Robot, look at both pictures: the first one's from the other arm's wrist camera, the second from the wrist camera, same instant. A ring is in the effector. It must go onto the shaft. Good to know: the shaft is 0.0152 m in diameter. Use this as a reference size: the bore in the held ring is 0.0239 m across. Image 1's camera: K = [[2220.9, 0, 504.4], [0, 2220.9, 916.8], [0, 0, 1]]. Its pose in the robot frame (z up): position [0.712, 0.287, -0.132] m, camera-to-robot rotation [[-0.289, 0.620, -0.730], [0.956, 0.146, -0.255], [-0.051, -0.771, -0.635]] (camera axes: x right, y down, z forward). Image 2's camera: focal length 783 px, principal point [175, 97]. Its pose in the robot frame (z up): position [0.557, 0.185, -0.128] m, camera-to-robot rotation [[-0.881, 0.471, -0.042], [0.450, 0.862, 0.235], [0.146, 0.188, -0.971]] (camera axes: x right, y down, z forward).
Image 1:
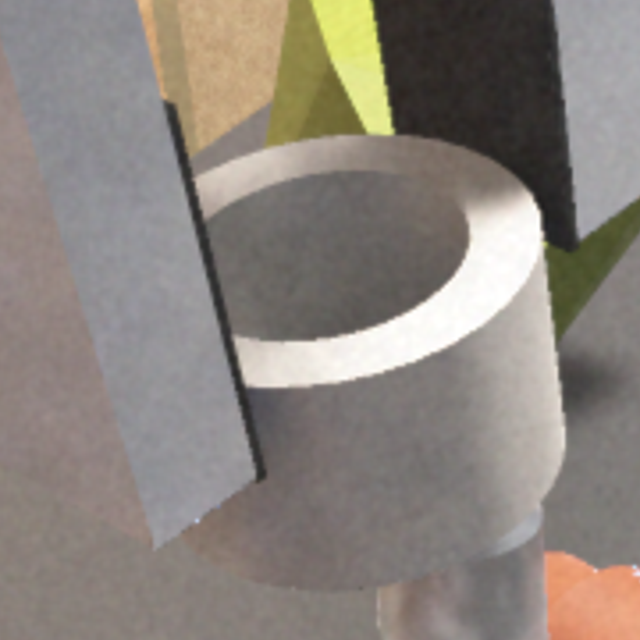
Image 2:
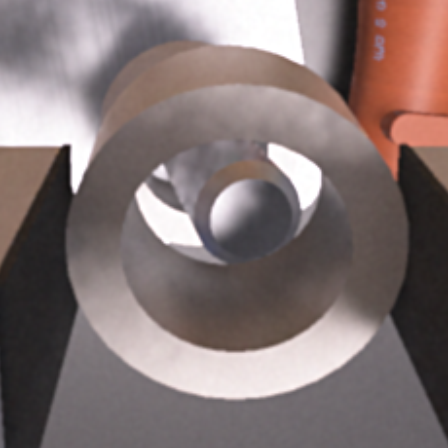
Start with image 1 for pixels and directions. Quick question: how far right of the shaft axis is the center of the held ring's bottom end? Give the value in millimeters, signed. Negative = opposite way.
-7.5
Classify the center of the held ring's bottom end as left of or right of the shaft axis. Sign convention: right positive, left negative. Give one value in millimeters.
-7.5
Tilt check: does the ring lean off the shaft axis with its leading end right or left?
Right
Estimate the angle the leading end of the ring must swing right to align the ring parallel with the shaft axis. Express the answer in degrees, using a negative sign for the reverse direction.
-5
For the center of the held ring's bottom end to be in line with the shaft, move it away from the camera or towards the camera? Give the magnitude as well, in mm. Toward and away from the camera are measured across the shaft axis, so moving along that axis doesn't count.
2.3 mm towards
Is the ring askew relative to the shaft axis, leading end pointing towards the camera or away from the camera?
Away
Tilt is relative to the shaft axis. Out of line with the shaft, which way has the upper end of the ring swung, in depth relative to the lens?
Toward the lens
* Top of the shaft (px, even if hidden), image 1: [454, 497]
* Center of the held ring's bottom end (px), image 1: [363, 458]
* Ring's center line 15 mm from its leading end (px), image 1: [333, 309]
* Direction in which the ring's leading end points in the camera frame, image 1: [0.12, 0.65, 0.75]
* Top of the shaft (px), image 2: [251, 218]
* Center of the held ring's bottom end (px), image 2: [227, 179]
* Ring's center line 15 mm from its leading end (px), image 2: [233, 228]
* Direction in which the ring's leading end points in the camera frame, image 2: [0.02, -0.26, 0.97]
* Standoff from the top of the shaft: 3.3 mm
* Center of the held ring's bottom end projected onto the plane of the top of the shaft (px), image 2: [222, 171]
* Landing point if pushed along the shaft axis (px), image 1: [367, 492]
